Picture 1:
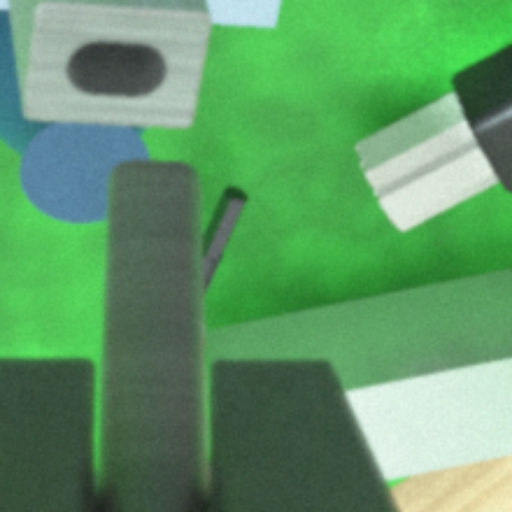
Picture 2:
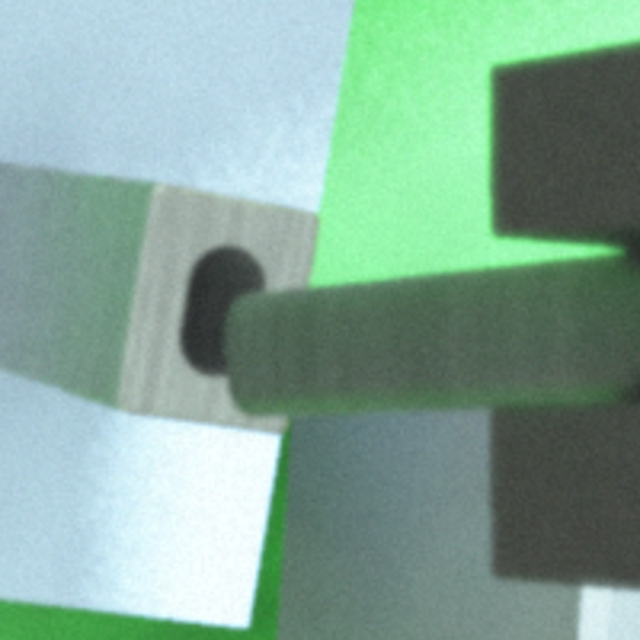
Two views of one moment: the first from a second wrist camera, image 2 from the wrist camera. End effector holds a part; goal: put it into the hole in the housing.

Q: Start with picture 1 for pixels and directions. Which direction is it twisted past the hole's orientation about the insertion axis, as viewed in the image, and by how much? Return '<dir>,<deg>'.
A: counterclockwise,7.6
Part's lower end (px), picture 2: (258, 355)
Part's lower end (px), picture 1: (154, 183)
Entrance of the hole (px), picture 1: (117, 69)
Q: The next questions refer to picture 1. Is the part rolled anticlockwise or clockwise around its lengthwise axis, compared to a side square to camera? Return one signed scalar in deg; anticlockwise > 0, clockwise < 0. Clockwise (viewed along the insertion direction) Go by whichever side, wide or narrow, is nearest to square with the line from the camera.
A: 0.0
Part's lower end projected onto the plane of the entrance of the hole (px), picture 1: (135, 92)
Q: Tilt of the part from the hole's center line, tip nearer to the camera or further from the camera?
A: Further
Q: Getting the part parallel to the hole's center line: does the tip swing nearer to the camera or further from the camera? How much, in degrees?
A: 6.4° nearer
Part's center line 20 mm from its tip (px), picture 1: (153, 327)
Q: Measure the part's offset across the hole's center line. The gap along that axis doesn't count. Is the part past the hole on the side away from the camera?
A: Yes
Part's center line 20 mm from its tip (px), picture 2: (425, 343)
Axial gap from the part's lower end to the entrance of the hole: 12.7 mm
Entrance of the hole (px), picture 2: (222, 311)
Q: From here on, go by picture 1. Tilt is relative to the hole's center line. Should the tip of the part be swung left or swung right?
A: It should be swung left.
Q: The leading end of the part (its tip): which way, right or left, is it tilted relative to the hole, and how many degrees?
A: Right, 6.1°
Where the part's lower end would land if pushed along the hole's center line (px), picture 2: (187, 336)
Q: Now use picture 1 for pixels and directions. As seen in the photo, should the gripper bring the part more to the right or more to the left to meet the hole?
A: It should bring it more to the left.
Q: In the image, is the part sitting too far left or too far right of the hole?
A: Right
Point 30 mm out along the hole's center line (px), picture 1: (161, 299)
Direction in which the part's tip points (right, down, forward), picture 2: [-0.54, 0.00, 0.84]
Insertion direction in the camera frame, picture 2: [-0.46, -0.13, 0.88]
